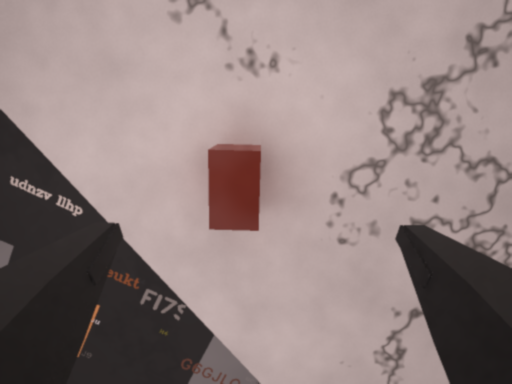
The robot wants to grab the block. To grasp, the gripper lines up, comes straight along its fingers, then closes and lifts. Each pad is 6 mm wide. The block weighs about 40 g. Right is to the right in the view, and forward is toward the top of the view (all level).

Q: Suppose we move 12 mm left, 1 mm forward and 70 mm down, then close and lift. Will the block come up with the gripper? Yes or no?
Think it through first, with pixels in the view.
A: Open fingertips: (155, 184) and (319, 185)
Their height above the table: 25 mm
Way in: clear.
The fingers overlap it by 14 mm from their tips.
Width at the pads: 26 mm
Once gripped, the pads press on it head-on.
Weight: about 40 g
Center of mass: (236, 184)
The pads can hold that.
Answer: Yes

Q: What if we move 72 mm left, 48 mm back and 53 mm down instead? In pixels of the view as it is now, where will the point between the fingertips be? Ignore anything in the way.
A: (128, 276)

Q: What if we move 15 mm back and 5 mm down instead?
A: (258, 264)

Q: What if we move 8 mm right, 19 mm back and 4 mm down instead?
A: (281, 275)

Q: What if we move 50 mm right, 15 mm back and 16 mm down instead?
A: (382, 250)
